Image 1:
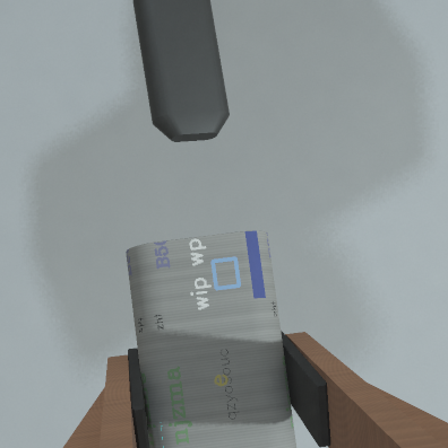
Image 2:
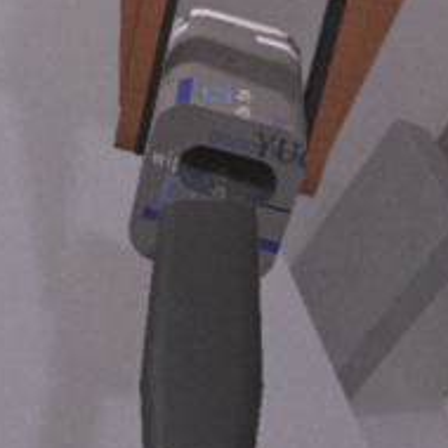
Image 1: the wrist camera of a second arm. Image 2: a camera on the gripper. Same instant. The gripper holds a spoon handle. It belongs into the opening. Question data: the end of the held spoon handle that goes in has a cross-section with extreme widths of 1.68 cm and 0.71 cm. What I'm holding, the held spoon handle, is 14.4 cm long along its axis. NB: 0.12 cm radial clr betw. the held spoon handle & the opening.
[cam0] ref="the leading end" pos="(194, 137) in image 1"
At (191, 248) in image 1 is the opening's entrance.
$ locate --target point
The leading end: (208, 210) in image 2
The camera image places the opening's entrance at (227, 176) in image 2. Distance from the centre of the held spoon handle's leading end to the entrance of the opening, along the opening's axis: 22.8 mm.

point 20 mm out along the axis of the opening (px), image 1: (179, 156)
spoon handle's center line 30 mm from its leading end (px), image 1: (172, 2)
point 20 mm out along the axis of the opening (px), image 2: (223, 223)
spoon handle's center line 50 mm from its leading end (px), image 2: (201, 378)
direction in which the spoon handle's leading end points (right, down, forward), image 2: [0.01, -0.63, 0.78]
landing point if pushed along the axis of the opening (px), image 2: (213, 157)
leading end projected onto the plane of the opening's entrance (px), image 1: (208, 243)

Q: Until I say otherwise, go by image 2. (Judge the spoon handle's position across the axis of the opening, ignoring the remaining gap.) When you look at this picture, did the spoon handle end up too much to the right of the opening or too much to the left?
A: left

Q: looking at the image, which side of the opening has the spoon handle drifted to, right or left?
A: left

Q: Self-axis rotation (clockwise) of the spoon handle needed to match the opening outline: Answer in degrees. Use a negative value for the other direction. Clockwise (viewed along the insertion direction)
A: +13.7

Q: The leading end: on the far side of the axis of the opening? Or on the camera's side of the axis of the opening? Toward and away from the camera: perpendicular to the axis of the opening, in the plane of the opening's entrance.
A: camera's side

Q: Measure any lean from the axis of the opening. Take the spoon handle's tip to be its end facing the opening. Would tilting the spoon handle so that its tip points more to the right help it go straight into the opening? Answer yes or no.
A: yes
